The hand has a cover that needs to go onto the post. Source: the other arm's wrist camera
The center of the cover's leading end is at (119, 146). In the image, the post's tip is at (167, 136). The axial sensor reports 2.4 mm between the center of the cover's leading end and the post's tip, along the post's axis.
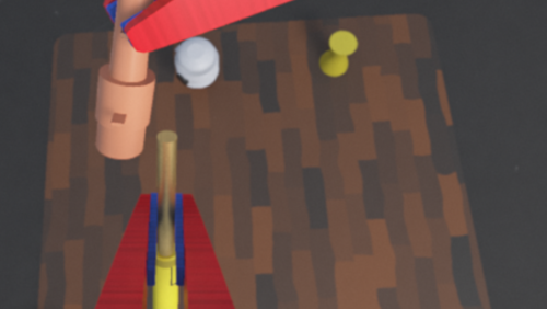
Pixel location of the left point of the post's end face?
(157, 136)
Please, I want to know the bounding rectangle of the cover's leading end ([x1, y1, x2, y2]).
[95, 134, 142, 159]
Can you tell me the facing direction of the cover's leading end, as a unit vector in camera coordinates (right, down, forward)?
[-0.15, 0.87, 0.48]
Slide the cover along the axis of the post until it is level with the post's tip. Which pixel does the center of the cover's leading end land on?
(119, 153)
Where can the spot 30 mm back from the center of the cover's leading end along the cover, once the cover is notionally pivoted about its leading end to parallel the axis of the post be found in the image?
(114, 49)
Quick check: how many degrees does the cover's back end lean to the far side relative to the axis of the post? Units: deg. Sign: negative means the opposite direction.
5.3
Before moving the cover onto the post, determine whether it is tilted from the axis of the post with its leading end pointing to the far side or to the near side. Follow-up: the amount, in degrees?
near side, 5.3°
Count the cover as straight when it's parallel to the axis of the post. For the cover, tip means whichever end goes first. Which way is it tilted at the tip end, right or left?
left
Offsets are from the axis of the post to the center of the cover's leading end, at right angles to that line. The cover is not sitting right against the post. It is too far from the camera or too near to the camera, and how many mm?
Too near to the camera, by 7.0 mm.
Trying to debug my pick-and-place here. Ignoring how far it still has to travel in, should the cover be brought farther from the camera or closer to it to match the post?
Farther
